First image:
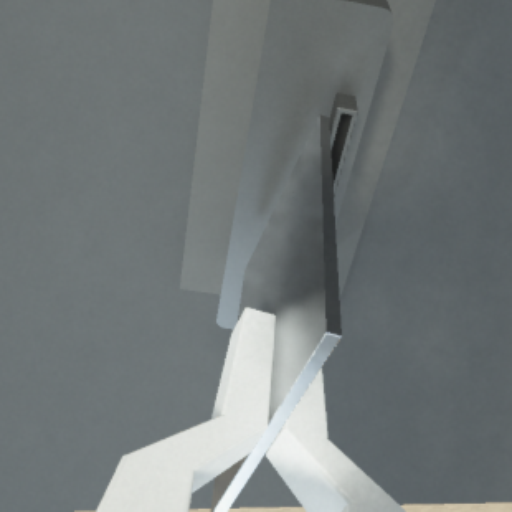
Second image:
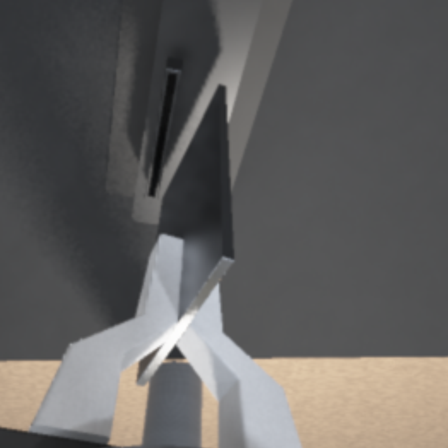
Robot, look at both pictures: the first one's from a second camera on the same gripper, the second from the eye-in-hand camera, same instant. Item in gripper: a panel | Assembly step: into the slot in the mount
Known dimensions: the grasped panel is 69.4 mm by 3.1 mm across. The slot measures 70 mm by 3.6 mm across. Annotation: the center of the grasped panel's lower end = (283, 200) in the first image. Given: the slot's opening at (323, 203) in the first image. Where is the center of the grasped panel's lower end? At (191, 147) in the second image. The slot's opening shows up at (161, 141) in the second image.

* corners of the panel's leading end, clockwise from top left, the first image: (319, 114), (329, 117), (252, 272), (244, 269)
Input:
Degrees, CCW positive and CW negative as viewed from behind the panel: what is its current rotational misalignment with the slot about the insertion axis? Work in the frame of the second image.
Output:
-11°
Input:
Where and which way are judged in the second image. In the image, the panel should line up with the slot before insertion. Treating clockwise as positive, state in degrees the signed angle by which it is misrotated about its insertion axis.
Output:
+11°
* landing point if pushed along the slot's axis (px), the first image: (283, 198)
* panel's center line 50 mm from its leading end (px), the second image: (184, 243)
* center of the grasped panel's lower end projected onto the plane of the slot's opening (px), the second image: (191, 145)
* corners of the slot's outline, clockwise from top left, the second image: (168, 72), (177, 74), (155, 197), (147, 196)
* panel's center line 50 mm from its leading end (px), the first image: (274, 324)
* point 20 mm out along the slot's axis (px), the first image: (324, 244)
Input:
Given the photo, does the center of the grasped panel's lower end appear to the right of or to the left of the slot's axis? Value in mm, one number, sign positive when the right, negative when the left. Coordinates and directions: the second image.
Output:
13.4
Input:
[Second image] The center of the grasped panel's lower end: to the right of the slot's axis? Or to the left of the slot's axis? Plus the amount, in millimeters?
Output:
right, 13.4 mm
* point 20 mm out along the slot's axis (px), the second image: (155, 173)
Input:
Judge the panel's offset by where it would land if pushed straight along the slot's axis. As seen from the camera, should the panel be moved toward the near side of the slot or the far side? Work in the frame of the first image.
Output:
far
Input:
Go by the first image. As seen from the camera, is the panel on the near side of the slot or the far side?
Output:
near
